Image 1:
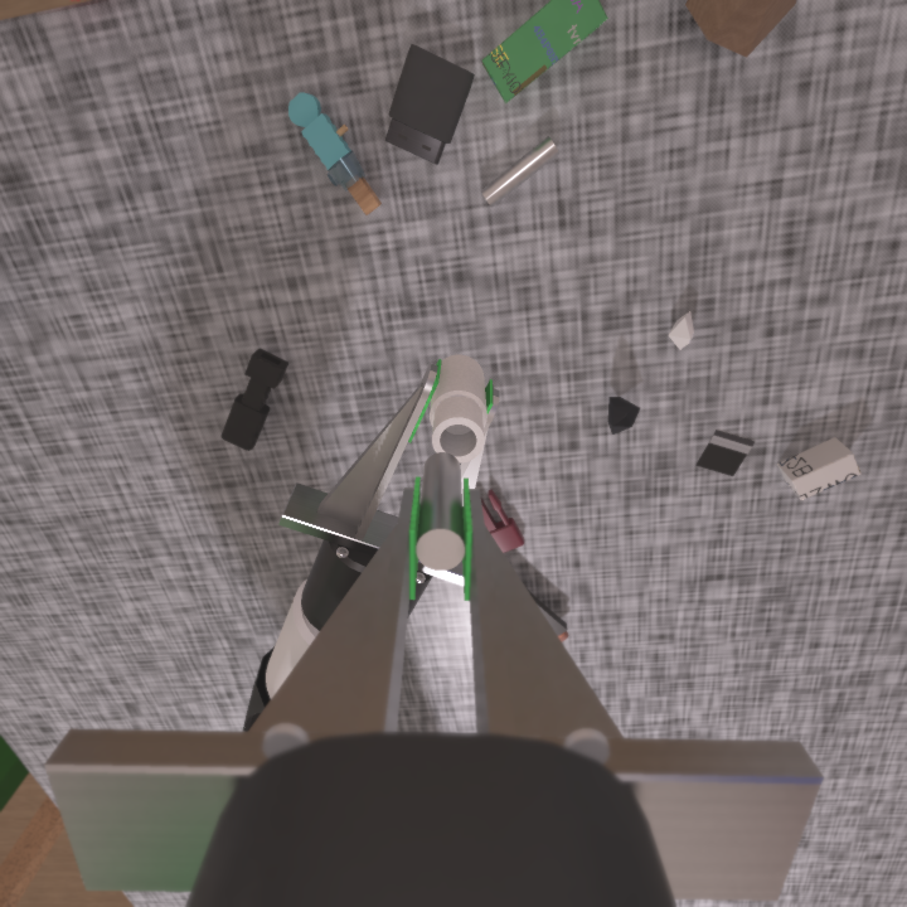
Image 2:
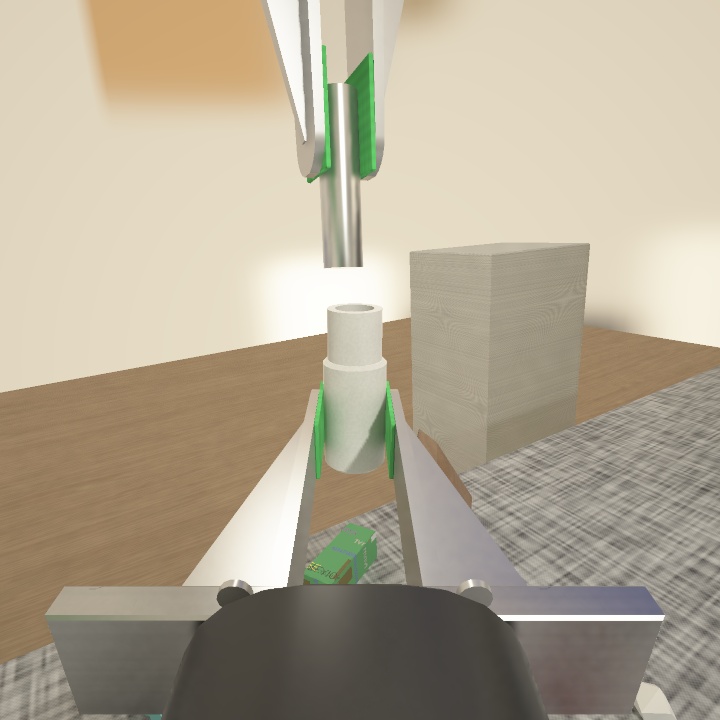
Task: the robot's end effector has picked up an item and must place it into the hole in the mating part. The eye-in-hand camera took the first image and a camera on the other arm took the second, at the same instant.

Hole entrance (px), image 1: [458, 440]
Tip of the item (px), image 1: [442, 469]
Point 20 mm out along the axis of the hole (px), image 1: [457, 475]
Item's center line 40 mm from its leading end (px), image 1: [440, 538]
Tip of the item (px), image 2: [343, 267]
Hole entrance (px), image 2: [354, 307]
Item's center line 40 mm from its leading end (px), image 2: [337, 112]
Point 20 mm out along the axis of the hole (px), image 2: [354, 237]
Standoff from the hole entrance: 12 mm
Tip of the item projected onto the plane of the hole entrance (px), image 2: [343, 310]
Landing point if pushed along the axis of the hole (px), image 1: [443, 449]
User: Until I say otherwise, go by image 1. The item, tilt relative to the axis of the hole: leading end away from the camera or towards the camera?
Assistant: Away
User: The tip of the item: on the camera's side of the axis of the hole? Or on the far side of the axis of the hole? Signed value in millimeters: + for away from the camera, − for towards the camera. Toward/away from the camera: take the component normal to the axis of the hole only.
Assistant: 3
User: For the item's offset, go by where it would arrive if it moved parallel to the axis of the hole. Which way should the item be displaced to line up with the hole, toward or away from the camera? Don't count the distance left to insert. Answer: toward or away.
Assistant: toward
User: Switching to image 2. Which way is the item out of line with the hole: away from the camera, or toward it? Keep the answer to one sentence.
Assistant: It is out of line toward the camera.
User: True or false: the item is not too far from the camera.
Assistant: True
